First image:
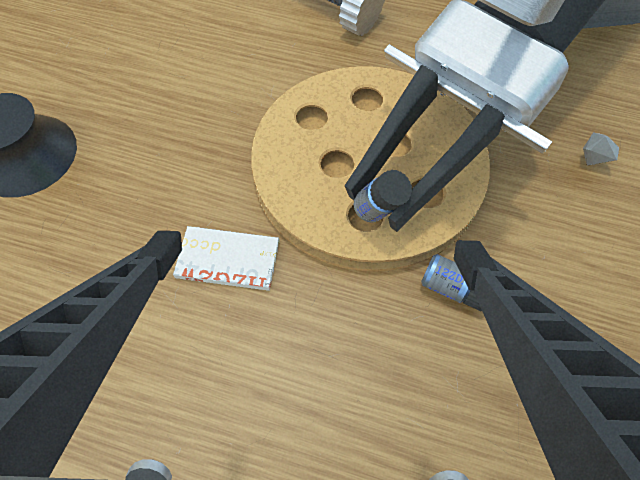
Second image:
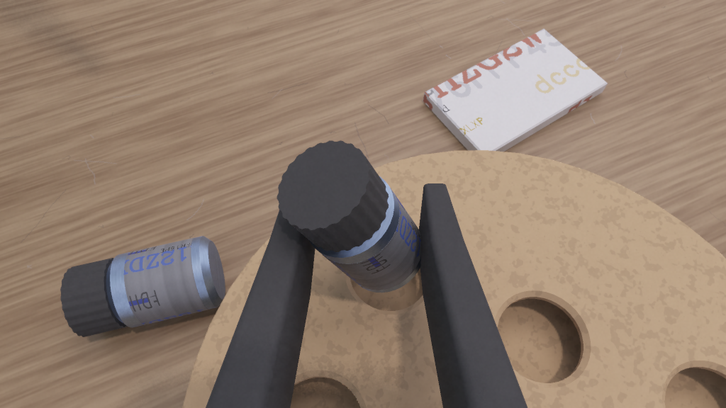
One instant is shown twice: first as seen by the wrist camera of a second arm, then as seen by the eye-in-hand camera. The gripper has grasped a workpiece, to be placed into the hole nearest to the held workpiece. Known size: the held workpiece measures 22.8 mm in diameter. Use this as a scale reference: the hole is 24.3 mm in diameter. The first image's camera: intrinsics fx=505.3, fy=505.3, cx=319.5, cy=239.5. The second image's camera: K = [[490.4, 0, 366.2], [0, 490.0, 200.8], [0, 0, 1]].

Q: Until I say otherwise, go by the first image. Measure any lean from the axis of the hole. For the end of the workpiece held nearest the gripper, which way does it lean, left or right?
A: right
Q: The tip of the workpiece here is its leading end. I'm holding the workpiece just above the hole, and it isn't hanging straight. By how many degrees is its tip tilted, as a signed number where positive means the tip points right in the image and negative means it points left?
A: -18°
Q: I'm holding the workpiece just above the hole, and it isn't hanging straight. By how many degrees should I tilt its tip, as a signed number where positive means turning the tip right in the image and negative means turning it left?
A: 18°
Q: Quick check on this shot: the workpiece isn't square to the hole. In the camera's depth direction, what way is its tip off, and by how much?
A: Away from the camera, 12°
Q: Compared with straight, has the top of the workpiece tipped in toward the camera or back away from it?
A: It has tipped 12 degrees in toward the camera.
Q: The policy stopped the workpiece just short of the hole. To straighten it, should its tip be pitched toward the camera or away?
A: Its tip should be pitched toward the camera.
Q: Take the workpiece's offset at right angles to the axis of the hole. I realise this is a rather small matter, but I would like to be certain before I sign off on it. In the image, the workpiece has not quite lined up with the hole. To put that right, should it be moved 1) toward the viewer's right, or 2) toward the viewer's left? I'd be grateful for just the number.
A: 2
